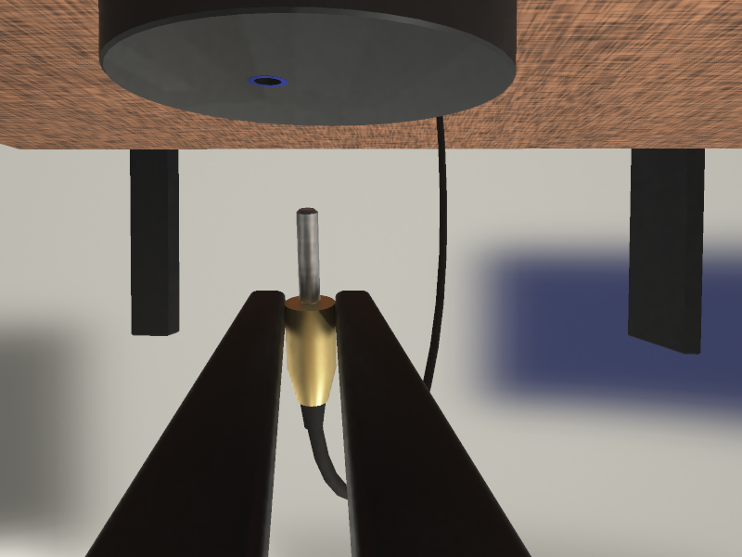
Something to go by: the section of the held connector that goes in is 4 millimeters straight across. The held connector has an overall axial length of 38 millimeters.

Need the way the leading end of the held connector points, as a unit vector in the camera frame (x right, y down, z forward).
[0.00, -0.96, -0.29]
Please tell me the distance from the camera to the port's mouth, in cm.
11.8 cm
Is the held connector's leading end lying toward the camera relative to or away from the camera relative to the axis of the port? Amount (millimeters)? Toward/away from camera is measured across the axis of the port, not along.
4 mm away
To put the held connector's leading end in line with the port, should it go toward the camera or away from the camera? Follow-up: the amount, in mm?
4 mm toward
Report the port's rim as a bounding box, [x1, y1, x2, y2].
[254, 77, 281, 84]
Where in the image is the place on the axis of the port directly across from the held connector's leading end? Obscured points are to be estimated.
(267, 206)
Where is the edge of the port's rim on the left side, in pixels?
(254, 80)
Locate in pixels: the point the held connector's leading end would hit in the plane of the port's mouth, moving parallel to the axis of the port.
(307, 88)
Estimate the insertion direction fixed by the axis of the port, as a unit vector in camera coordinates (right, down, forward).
[0.00, -1.00, -0.03]
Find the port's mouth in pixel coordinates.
(267, 81)
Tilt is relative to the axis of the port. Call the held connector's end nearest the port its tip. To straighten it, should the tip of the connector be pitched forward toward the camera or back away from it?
The tip should be pitched back away from the camera.
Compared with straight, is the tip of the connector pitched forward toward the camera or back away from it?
The tip is pitched forward toward the camera.
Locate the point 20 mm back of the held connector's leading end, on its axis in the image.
(310, 312)
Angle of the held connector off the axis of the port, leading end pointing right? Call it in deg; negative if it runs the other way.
-2
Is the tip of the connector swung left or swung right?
It's swung left.
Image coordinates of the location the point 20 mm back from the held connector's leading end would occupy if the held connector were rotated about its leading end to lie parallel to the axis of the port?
(306, 318)
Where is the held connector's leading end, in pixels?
(307, 209)
